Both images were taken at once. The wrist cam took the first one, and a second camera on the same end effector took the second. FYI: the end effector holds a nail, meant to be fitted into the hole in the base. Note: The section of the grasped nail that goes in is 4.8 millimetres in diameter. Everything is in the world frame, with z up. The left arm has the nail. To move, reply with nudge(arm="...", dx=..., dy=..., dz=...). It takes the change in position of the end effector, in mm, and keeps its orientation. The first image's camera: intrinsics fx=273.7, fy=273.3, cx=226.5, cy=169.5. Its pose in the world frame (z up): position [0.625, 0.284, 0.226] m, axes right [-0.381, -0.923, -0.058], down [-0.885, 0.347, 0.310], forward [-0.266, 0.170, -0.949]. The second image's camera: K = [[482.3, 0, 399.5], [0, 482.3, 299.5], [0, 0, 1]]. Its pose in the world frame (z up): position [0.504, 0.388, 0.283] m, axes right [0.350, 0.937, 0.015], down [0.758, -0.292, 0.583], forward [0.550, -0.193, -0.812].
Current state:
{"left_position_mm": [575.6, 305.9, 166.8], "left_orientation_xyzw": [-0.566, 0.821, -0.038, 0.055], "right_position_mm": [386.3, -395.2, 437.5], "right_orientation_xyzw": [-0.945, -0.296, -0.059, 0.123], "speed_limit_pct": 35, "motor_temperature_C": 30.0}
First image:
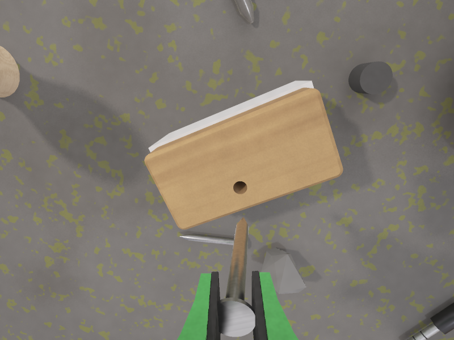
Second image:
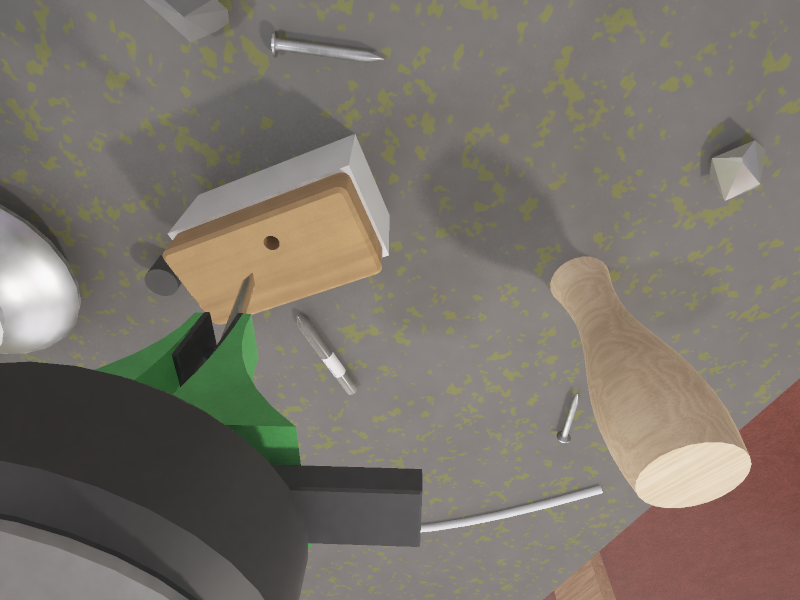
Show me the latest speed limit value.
35%
